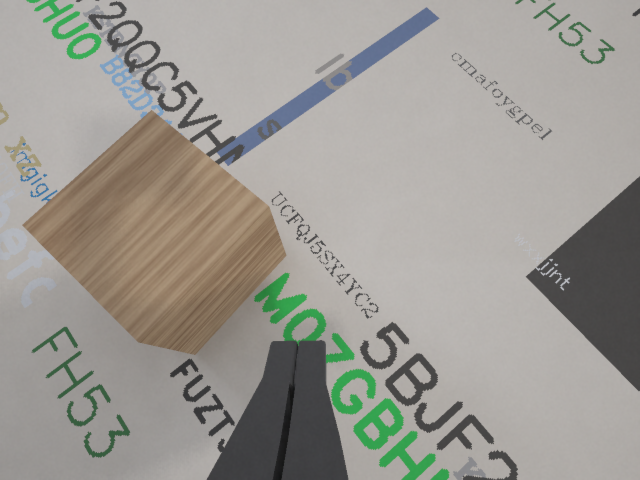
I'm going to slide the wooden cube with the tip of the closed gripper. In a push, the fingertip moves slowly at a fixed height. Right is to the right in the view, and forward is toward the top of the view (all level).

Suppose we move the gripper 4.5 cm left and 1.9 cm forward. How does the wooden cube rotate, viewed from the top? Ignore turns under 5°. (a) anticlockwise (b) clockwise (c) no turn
b
